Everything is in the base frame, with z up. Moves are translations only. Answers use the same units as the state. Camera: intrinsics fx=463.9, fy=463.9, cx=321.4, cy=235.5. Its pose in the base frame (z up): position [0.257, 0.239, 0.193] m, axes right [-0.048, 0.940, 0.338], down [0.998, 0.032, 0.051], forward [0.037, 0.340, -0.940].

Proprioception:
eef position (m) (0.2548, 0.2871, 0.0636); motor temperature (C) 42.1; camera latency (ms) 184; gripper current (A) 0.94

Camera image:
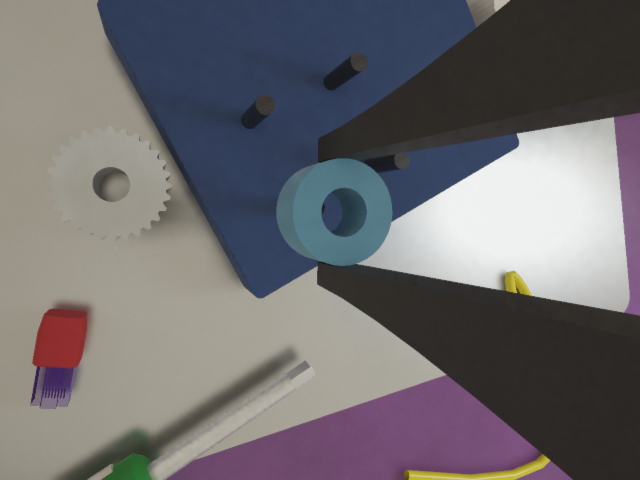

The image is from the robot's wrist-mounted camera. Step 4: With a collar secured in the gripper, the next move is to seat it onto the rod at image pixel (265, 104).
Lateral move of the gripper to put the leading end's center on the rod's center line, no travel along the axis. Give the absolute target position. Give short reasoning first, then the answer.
Now at (0.2548, 0.2871, 0.0636)
Move by (-0.0323, -0.0175, 0.0000)
x: 0.2548 - 0.0323 = 0.2225
y: 0.2871 - 0.0175 = 0.2696
z: 0.0636 + 0.0000 = 0.0636
Final answer: (0.2225, 0.2696, 0.0636)
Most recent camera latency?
184 ms
